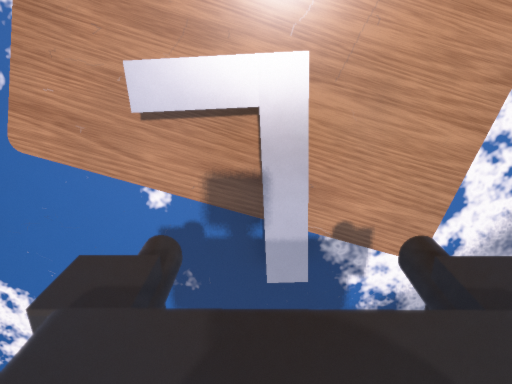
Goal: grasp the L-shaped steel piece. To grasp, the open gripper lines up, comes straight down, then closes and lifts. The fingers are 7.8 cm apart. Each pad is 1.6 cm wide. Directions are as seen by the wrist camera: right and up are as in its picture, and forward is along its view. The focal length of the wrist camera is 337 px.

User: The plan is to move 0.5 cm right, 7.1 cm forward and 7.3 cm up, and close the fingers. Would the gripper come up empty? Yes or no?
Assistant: Yes
